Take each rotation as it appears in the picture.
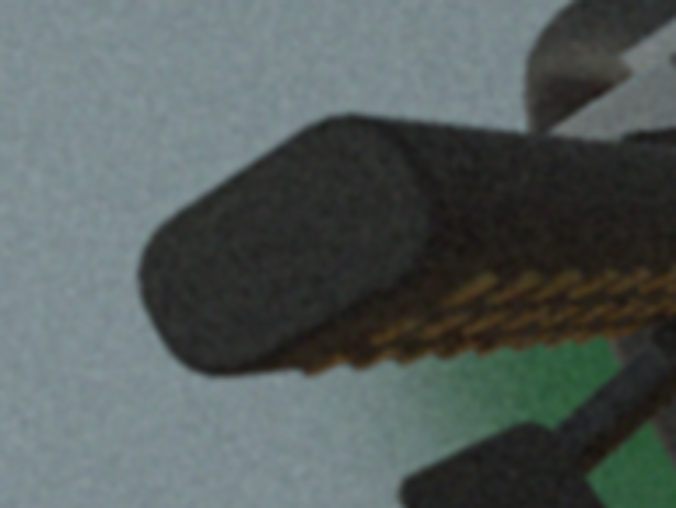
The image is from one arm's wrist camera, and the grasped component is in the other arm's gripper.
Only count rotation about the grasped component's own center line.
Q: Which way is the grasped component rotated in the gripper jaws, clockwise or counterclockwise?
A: clockwise
